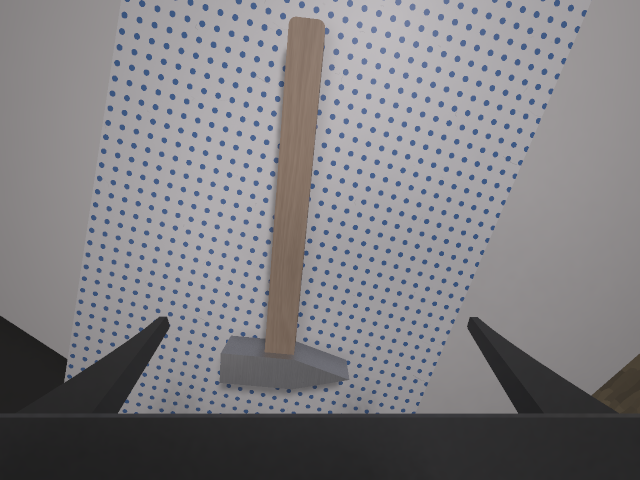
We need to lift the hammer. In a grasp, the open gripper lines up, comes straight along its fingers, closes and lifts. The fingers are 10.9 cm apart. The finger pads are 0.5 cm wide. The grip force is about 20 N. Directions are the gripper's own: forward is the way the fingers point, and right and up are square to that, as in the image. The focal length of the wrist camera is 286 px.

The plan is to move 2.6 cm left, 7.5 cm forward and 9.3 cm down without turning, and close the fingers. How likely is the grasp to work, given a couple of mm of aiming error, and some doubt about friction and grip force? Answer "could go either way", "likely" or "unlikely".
likely

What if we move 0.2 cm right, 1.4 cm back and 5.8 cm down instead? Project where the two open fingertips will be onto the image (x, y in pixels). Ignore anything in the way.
[189, 455] and [456, 455]
